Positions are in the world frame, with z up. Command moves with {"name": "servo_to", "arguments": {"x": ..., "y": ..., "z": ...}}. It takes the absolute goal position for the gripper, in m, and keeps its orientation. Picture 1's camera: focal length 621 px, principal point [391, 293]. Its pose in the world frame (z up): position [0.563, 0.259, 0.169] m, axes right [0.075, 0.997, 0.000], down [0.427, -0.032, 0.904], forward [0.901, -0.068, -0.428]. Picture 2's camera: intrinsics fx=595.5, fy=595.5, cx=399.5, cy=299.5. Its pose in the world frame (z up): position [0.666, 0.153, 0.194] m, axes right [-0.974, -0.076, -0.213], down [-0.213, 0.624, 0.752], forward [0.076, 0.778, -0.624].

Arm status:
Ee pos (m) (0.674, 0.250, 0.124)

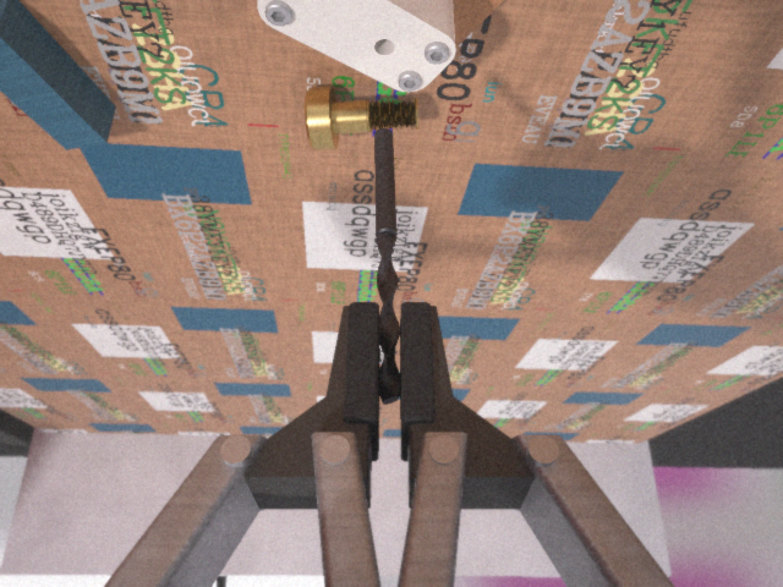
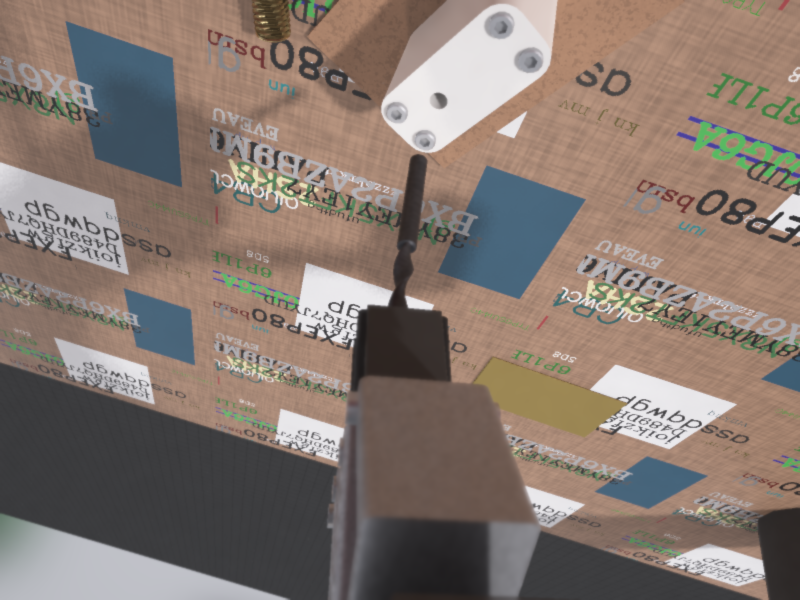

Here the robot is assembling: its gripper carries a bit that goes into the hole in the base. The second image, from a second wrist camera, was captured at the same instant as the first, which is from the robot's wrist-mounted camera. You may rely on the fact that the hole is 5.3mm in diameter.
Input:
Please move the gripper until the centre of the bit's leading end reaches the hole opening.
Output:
{"name": "servo_to", "arguments": {"x": 0.674, "y": 0.250, "z": 0.096}}

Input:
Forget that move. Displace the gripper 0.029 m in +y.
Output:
{"name": "servo_to", "arguments": {"x": 0.674, "y": 0.279, "z": 0.124}}
